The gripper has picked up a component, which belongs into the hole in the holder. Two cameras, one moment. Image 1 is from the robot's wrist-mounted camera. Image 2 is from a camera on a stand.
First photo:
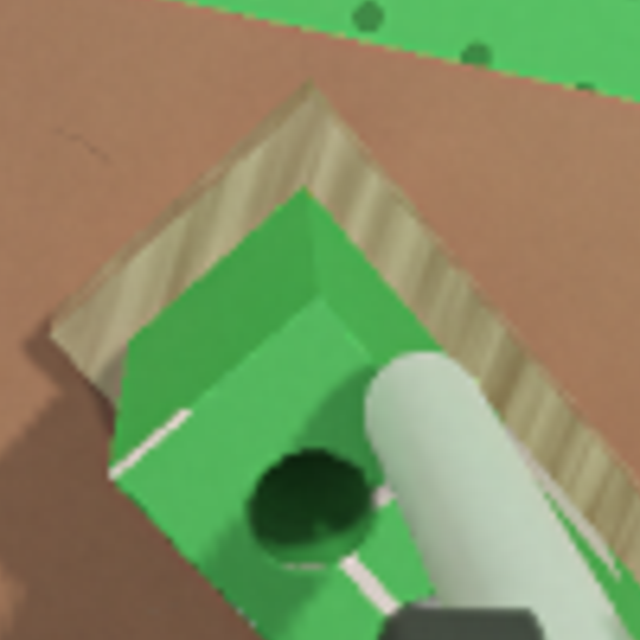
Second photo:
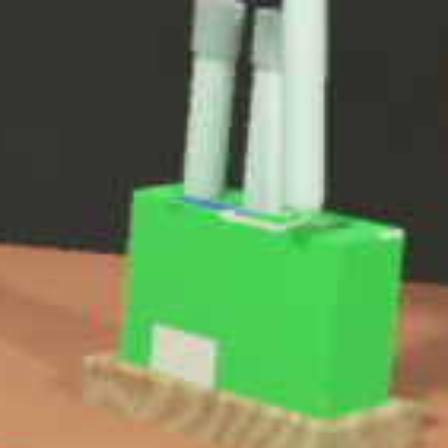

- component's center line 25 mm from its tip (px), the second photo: (302, 117)
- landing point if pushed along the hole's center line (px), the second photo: (300, 233)
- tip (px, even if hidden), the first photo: (413, 394)
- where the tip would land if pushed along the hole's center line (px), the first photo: (409, 380)
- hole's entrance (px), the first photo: (311, 513)
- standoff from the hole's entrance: 4.1 mm
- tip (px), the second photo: (302, 217)
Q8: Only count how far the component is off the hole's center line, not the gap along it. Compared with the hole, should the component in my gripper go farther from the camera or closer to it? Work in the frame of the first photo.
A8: It should go farther from the camera.
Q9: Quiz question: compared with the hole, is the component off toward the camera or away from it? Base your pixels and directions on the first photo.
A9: Toward it
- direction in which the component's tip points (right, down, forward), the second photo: [-0.01, 0.99, 0.14]
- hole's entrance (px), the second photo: (324, 223)
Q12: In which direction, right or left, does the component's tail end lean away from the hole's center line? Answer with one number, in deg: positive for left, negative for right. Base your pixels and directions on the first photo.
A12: -5
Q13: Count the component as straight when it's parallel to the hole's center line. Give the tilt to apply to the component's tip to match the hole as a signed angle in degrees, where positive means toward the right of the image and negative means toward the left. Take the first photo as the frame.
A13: +5°
